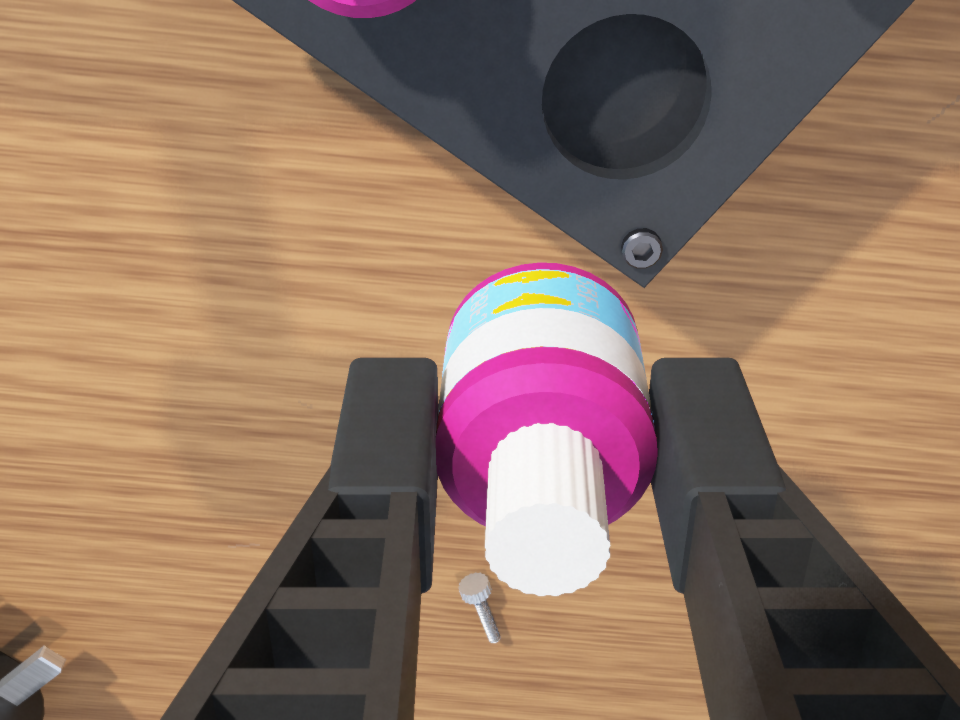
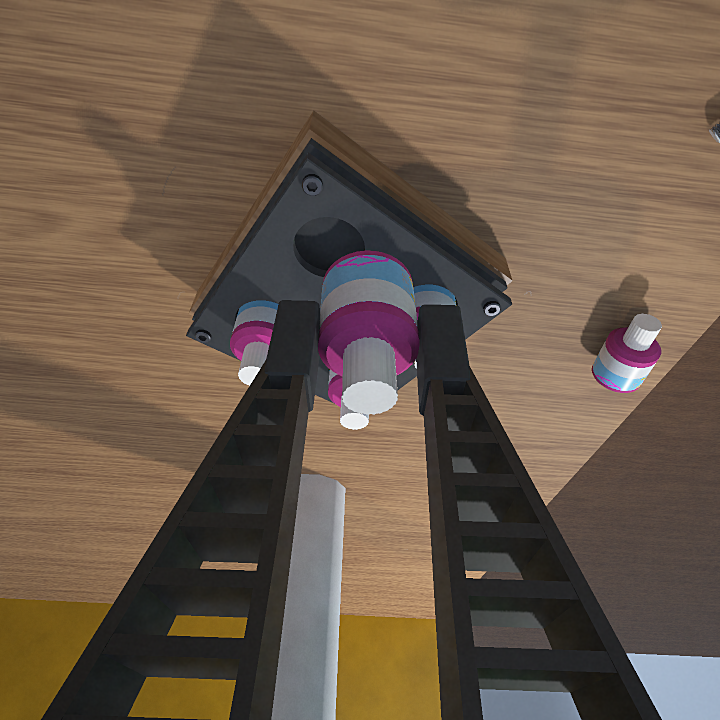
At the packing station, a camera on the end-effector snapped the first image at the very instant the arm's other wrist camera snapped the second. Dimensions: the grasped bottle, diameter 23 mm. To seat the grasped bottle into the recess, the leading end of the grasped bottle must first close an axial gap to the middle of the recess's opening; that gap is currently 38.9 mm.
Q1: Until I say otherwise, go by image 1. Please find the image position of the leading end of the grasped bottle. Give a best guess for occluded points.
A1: (542, 339)

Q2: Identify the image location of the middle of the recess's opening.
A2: (626, 100)

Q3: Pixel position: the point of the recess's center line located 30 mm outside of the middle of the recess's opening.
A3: (653, 181)

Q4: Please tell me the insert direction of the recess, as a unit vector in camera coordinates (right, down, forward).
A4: [0.01, -0.54, 0.84]

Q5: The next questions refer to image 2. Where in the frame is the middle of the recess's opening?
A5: (329, 249)

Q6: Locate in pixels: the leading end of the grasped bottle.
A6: (367, 283)

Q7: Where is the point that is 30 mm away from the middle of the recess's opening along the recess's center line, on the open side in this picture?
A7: (322, 308)

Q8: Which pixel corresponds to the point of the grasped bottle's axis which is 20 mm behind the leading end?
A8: (368, 338)

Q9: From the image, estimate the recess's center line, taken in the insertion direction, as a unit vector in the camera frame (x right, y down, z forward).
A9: [0.02, -0.75, 0.67]

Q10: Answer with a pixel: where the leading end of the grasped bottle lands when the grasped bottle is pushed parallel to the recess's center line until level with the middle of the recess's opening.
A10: (368, 204)

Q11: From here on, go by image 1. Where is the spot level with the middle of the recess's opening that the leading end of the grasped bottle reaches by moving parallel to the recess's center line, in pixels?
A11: (532, 207)

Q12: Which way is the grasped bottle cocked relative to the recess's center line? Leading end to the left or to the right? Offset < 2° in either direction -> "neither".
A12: neither

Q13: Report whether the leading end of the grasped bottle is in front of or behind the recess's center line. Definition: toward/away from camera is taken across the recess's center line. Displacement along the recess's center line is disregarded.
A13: Behind

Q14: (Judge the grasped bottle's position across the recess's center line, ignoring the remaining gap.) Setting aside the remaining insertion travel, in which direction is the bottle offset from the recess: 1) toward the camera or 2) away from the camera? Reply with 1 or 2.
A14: 2
